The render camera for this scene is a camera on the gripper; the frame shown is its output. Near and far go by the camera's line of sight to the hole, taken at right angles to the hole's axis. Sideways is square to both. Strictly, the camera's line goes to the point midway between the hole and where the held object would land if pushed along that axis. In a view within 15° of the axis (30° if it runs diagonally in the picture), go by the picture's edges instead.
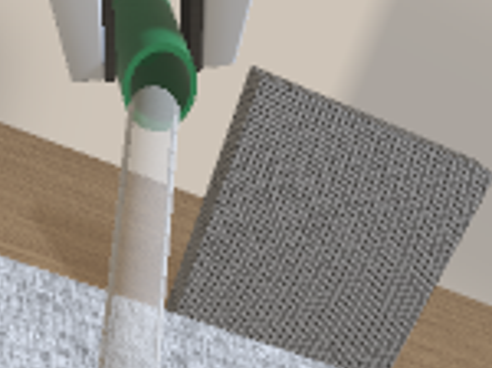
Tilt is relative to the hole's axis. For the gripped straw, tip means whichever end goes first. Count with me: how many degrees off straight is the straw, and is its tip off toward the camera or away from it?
6 degrees, toward the camera.
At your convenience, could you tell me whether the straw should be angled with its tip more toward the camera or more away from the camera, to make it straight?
Away
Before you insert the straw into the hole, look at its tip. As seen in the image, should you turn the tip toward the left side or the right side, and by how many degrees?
The left side, 13 degrees
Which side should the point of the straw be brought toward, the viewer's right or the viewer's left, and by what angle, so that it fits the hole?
The viewer's left, 13°
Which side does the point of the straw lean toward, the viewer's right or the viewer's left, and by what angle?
The viewer's right, 13°
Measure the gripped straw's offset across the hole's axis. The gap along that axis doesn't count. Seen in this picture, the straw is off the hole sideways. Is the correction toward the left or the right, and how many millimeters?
Toward the right, 3 mm
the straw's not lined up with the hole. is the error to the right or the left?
to the left
